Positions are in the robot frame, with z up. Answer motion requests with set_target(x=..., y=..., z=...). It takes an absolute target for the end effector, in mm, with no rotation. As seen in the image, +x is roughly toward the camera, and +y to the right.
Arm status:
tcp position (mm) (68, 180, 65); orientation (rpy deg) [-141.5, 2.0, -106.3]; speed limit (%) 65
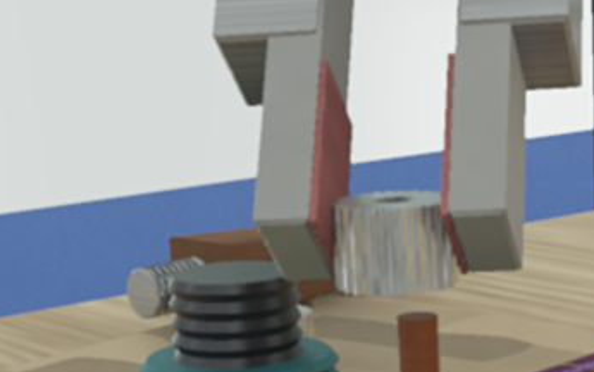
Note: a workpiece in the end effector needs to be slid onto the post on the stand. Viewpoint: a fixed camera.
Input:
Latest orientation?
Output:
[-141.5, 2.0, -106.3]
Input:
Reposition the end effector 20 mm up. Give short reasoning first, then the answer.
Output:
Now at (68, 180, 65)
Move by (0, 0, 20)
x: 68 + 0 = 68
y: 180 + 0 = 180
z: 65 + 20 = 85
Answer: set_target(x=68, y=180, z=85)
